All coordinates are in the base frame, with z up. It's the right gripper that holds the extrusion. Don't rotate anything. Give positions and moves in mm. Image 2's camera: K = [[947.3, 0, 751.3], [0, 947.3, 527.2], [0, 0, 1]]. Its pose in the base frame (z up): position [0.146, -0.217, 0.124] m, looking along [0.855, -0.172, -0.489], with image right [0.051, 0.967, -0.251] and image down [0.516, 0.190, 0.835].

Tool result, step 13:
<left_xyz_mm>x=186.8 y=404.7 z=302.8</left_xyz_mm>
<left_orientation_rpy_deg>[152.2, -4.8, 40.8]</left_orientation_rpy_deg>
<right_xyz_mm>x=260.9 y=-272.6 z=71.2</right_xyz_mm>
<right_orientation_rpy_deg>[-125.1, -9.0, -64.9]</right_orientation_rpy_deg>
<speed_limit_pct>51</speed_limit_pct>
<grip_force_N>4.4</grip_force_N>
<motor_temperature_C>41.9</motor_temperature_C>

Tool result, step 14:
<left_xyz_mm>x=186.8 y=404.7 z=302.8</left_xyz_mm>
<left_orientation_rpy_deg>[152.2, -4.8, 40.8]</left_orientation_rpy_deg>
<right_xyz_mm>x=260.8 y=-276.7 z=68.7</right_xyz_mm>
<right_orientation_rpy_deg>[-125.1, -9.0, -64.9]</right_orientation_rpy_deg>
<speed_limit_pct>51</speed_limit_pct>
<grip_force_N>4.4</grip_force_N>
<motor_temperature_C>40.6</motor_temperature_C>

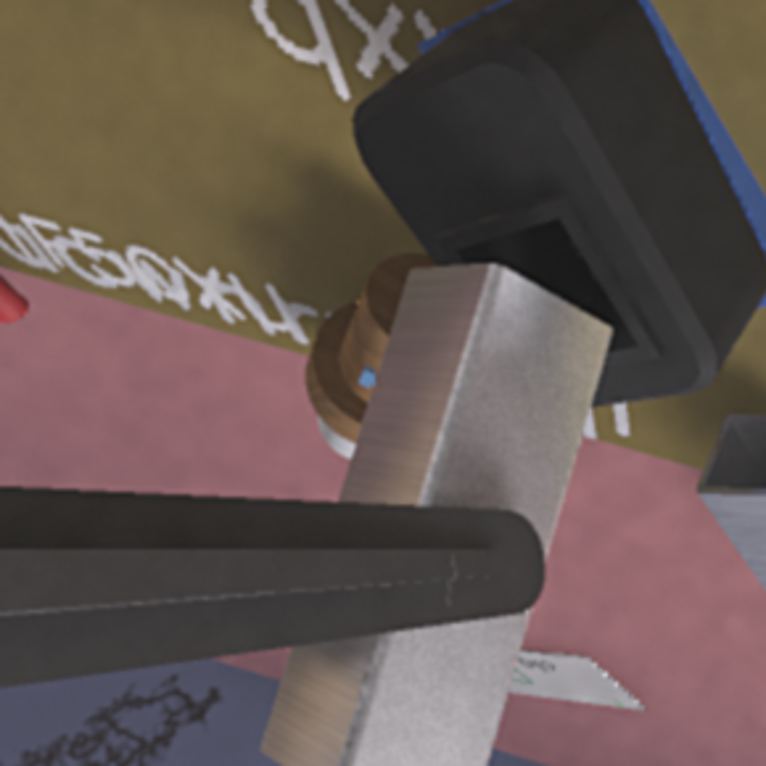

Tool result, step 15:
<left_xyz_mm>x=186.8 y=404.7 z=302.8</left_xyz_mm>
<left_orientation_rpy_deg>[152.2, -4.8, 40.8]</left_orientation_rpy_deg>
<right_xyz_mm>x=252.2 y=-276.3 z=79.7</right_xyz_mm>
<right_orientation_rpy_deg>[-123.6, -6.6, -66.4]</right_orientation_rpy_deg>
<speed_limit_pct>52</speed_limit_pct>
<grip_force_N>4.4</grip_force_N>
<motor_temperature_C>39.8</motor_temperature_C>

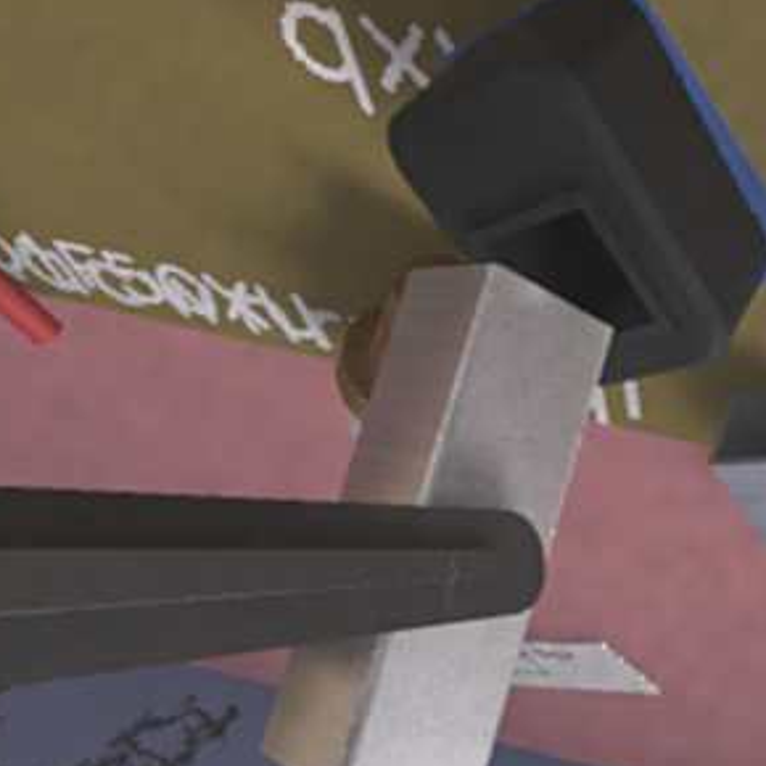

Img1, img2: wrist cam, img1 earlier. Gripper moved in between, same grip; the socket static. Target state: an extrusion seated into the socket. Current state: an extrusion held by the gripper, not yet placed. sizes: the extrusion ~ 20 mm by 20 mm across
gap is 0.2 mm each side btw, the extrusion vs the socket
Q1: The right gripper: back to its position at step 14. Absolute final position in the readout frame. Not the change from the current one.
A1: x=260.8 y=-276.7 z=68.7

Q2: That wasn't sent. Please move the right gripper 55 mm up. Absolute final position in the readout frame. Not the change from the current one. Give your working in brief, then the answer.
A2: Now at x=252.2 y=-276.3 z=79.7
Move by x=0.0 y=0.0 z=55.0
x: 252.2 + 0.0 = 252.2
y: -276.3 + 0.0 = -276.3
z: 79.7 + 55.0 = 134.7
Answer: x=252.2 y=-276.3 z=134.7
